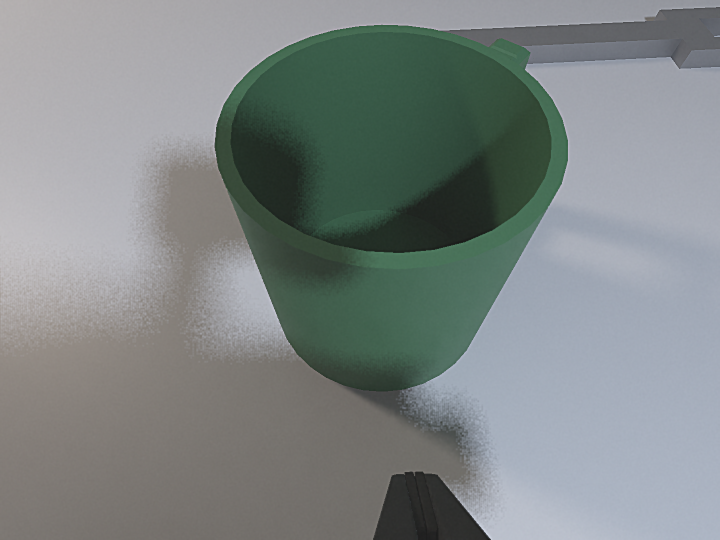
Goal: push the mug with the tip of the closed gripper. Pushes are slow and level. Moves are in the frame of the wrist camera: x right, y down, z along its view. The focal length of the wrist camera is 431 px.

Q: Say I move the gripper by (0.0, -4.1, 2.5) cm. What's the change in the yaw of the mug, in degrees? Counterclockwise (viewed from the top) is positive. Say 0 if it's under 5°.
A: 0
